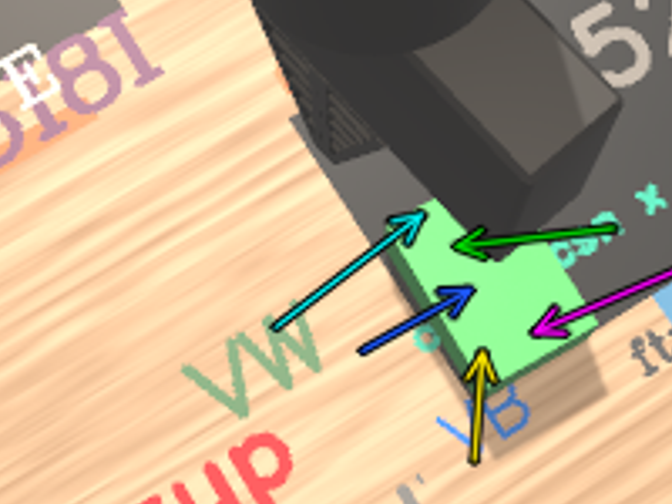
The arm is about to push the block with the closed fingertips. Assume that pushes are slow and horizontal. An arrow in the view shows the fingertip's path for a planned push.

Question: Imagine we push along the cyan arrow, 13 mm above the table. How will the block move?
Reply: It slides, and turns clockwise by about 30° (seen from above).
